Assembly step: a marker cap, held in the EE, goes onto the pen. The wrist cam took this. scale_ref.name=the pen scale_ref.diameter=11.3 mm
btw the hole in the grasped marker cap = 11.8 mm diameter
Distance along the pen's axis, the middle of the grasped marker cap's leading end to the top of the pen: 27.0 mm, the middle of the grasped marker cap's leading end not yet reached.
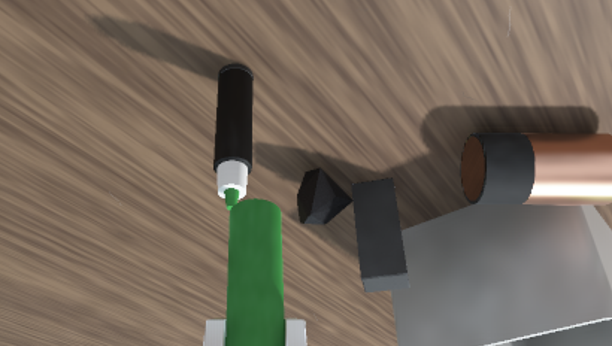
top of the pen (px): x=231, y=208
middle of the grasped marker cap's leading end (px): x=255, y=212

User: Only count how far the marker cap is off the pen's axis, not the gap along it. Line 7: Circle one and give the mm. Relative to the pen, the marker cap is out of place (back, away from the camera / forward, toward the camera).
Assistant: Forward, toward the camera, 41.3 mm

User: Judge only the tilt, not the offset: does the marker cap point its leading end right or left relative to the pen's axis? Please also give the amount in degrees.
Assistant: 0 degrees

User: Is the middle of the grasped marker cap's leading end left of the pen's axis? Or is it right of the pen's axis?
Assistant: right
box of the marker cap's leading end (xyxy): [229, 198, 281, 226]
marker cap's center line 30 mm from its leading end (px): x=255, y=317
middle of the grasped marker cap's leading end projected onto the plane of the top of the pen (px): x=255, y=134

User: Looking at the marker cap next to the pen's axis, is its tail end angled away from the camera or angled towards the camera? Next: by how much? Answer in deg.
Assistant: towards, 2 degrees
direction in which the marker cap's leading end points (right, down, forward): [-0.01, -0.80, 0.60]
